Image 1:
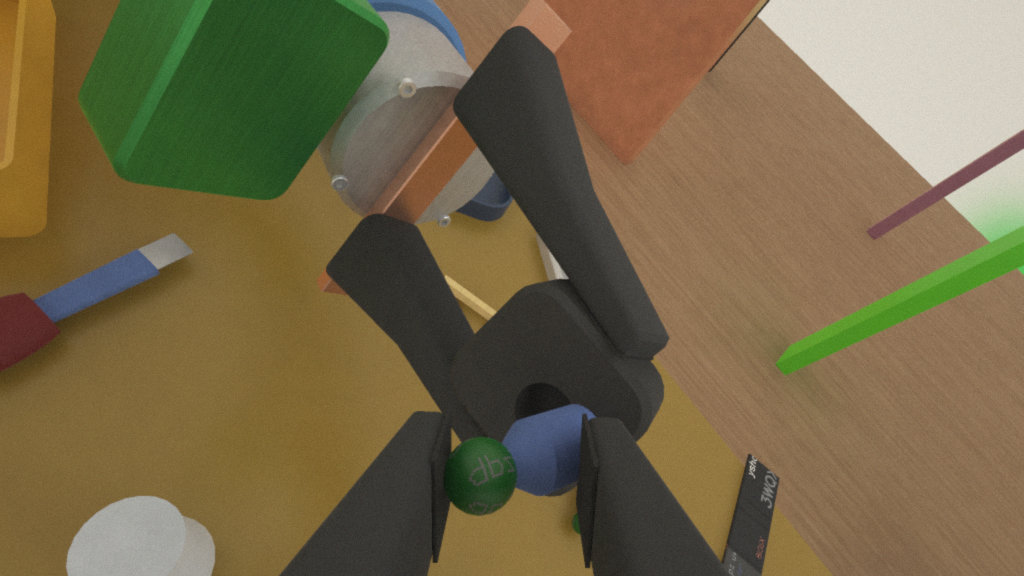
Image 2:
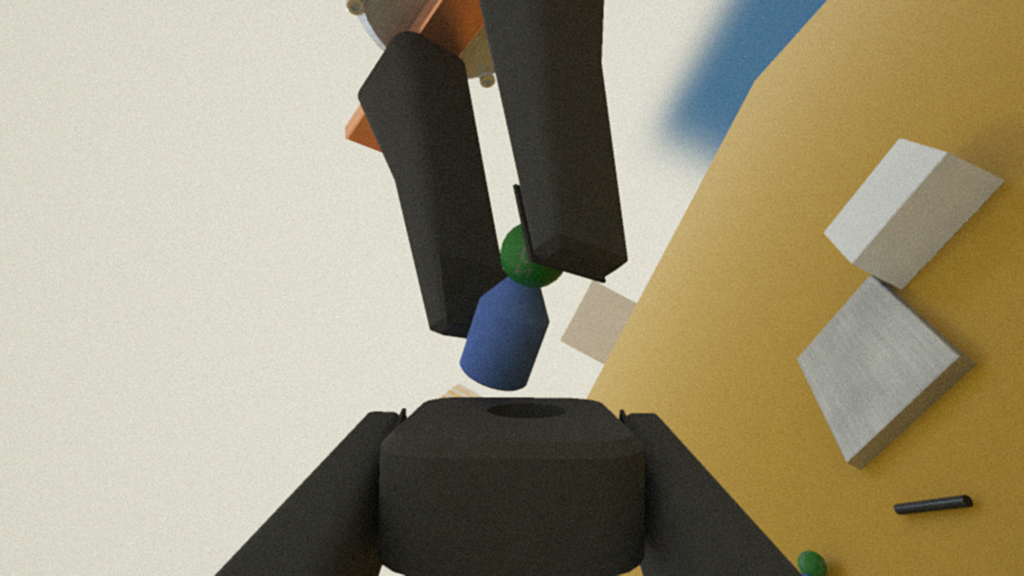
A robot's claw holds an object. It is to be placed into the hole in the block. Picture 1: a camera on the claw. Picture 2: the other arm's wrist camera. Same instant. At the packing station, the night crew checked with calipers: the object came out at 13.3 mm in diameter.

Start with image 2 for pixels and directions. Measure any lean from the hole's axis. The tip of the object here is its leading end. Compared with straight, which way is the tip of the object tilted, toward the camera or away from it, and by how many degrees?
Away from the camera, 18°

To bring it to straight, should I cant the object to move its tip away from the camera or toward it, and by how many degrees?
Tip toward the camera, 18°

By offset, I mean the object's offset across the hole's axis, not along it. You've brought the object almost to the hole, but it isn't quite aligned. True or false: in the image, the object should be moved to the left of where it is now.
False

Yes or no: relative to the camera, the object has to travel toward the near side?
Yes

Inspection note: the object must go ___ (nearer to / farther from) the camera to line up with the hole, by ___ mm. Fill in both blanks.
Nearer to, 8.1 mm

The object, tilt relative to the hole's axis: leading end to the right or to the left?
left
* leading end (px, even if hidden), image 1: (581, 438)
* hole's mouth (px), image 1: (543, 414)
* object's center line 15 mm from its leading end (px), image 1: (522, 460)
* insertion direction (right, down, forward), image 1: [0.42, -0.08, 0.91]
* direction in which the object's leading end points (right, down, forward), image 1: [0.76, -0.06, 0.64]
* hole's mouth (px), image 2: (526, 410)
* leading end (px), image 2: (492, 373)
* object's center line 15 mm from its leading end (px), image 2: (518, 300)
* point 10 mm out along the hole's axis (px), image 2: (527, 351)
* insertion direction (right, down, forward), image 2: [-0.01, 1.00, -0.06]
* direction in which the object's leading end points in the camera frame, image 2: [-0.32, 0.92, 0.24]
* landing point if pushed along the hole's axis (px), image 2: (492, 401)
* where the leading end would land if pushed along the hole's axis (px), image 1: (589, 429)

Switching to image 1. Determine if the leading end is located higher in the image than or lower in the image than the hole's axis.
lower

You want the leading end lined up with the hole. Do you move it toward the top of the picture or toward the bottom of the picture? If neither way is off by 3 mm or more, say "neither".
neither
